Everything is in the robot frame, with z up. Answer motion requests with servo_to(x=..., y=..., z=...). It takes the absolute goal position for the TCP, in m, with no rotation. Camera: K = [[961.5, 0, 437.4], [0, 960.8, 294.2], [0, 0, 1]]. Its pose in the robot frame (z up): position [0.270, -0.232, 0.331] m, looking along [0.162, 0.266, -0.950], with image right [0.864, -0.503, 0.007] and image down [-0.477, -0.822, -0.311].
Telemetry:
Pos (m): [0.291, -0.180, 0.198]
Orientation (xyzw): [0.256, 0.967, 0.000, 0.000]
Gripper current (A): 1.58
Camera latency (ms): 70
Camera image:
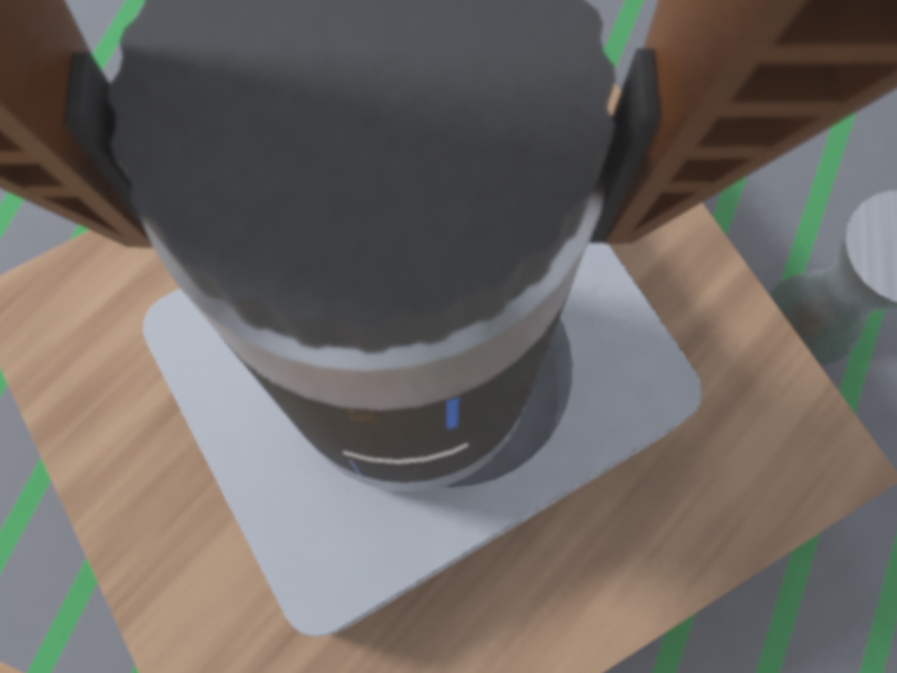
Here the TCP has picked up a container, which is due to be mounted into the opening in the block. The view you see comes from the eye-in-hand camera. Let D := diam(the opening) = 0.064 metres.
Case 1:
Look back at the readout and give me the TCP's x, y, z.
[0.291, -0.180, 0.198]

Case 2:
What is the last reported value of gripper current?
1.58 A
